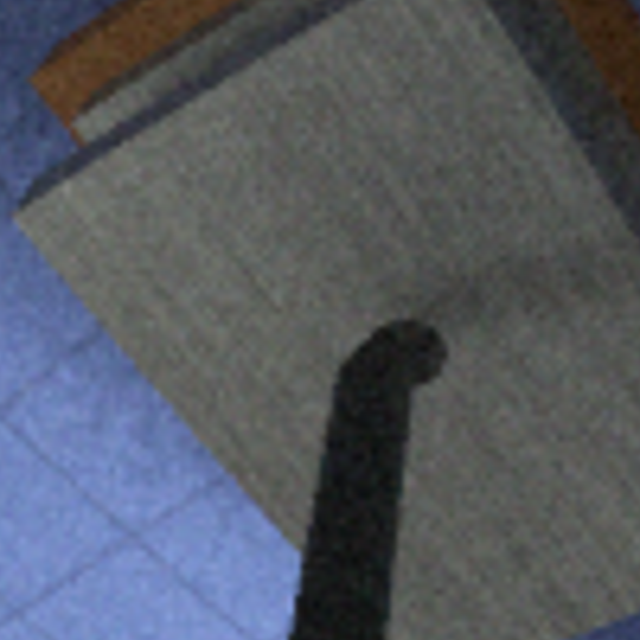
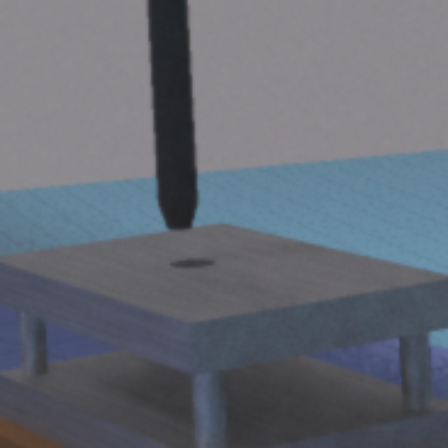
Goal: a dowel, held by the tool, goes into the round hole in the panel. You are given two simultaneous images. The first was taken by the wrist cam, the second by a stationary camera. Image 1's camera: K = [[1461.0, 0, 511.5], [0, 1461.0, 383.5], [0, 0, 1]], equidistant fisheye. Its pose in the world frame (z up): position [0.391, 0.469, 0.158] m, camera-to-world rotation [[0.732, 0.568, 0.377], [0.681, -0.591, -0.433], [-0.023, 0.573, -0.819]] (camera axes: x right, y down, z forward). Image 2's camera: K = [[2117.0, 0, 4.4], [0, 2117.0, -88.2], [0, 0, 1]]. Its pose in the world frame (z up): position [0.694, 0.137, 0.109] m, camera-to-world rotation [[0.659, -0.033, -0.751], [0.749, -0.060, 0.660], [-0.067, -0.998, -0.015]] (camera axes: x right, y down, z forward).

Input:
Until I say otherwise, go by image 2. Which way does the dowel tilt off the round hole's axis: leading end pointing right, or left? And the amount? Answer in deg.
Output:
1 degree left
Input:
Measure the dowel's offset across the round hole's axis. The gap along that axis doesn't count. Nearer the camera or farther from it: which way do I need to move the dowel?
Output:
Nearer the camera.
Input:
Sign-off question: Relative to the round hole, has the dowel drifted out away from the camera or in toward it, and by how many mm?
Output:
Out away from the camera, 3.5 mm
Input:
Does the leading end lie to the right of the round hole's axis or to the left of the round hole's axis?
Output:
Left
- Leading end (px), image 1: [378, 357]
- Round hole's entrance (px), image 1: [406, 353]
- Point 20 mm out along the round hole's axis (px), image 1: [387, 482]
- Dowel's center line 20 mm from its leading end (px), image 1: [358, 495]
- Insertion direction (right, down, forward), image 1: [0.02, -0.57, 0.82]
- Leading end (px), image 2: [179, 227]
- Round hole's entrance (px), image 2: [192, 263]
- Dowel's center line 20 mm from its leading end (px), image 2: [173, 115]
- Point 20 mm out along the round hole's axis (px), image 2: [185, 149]
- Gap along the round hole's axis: 5.8 mm
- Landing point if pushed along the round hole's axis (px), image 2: [181, 260]
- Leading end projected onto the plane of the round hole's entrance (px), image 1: [384, 323]
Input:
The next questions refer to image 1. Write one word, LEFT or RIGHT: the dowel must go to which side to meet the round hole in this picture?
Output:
RIGHT
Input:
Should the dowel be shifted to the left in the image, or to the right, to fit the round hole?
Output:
It should be shifted to the right.
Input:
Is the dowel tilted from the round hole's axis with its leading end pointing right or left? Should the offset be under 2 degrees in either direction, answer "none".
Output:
none
